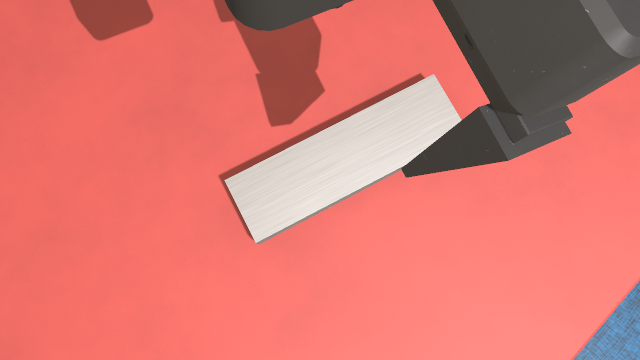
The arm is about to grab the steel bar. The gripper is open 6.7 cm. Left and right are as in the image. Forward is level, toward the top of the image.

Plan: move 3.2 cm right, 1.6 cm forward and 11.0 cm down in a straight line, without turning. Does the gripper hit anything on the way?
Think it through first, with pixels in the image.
Path of the gripper's tip: (368, 85) to (406, 129)
Height above the table: 12.6 cm to 1.6 cm
Nothing is in the way.
Answer: No
